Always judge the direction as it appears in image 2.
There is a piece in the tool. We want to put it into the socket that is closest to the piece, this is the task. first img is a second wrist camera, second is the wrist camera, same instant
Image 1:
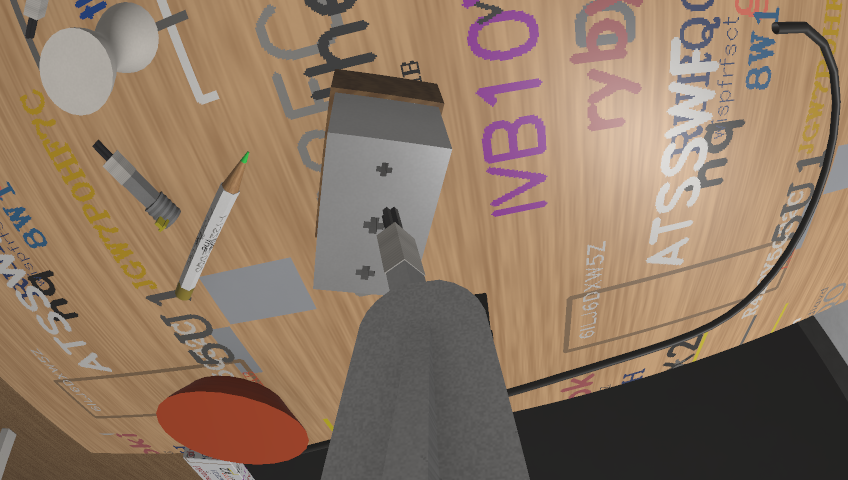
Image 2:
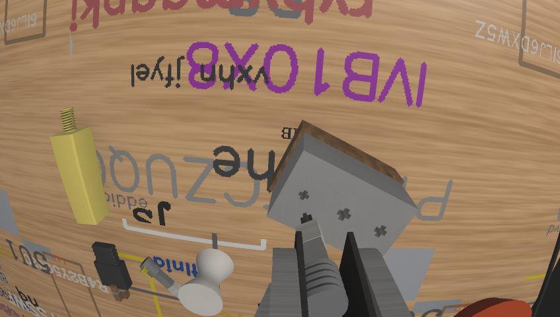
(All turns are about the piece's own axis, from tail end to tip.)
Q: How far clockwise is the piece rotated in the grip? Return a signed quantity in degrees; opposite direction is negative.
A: -25

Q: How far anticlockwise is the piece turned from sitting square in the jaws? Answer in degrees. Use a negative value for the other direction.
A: 25
